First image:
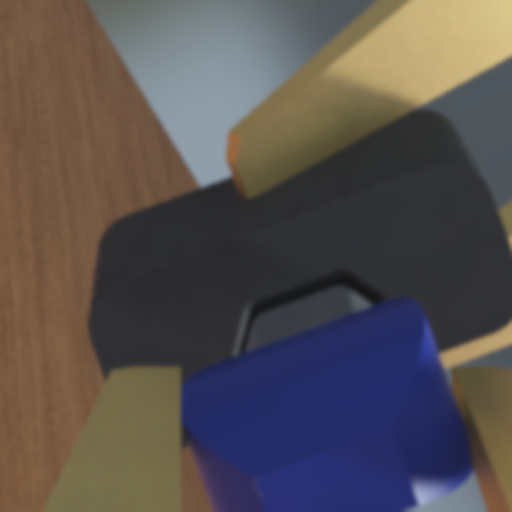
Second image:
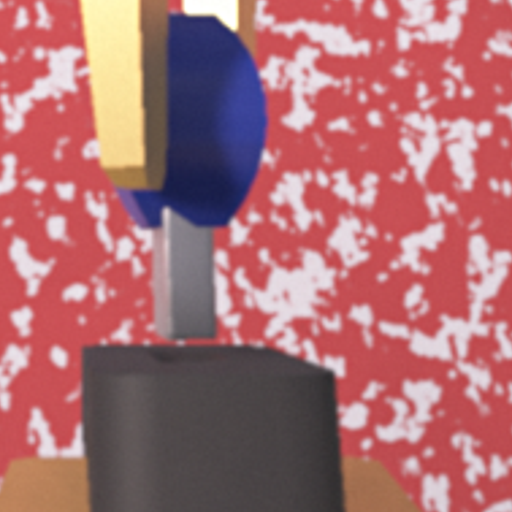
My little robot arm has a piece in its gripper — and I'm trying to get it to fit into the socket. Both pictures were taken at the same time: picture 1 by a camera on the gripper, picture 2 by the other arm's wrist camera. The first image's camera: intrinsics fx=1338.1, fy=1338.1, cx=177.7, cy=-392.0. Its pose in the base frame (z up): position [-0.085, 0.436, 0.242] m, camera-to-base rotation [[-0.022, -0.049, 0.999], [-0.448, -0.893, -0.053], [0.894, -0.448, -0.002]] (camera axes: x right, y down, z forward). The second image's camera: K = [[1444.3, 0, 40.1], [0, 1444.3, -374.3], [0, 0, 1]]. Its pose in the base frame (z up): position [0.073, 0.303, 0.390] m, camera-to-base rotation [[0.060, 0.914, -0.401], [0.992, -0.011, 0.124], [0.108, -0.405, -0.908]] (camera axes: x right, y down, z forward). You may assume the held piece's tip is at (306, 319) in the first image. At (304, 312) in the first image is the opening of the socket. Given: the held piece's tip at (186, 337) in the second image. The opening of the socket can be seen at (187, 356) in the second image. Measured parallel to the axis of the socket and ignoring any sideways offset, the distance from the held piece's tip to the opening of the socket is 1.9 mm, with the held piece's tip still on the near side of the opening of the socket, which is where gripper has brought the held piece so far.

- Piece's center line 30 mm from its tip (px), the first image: (332, 468)
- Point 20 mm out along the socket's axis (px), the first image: (320, 402)
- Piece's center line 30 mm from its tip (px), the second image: (175, 55)
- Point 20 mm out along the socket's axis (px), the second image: (180, 161)
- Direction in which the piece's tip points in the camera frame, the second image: [0.00, 0.91, -0.41]
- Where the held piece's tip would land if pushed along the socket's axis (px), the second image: (187, 356)
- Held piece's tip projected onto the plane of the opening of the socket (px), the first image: (304, 312)
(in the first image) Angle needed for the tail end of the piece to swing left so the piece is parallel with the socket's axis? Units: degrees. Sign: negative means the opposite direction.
0
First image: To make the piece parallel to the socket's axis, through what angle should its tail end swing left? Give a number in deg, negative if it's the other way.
0
